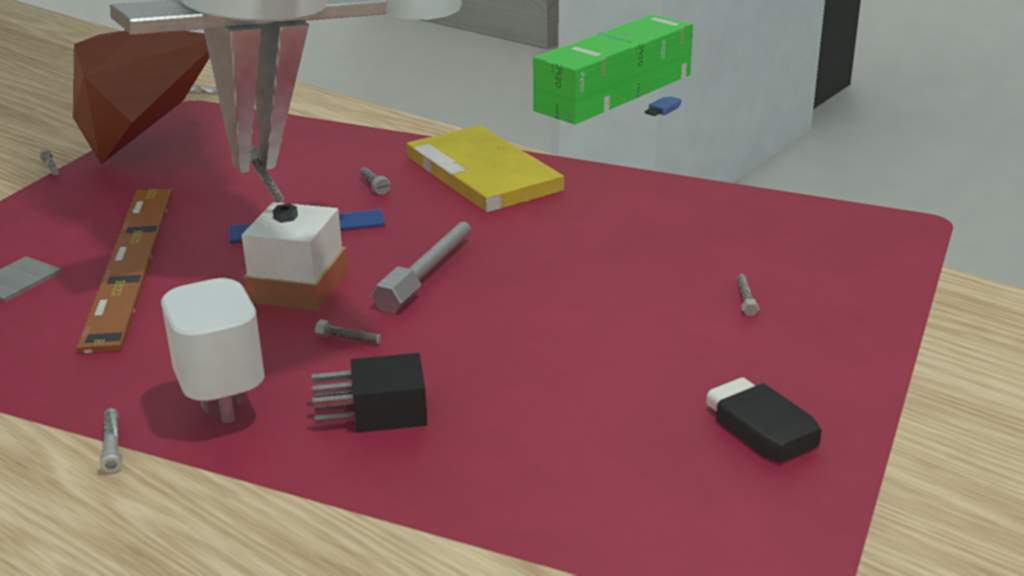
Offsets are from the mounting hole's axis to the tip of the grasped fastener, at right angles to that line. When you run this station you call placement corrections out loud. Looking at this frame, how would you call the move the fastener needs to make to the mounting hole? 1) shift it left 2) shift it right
2
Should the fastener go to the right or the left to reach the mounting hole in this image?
The right
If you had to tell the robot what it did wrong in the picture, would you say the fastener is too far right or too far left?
I'd say it's too far left.
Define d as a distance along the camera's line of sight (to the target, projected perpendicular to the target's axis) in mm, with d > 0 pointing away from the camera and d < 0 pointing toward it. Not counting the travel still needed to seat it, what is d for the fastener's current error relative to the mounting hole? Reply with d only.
5
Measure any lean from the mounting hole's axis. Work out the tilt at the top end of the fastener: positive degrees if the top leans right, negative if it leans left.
-22°
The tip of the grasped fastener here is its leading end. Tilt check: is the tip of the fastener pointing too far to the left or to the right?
right
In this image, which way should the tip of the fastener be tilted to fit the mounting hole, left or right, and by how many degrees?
Left, 22 degrees
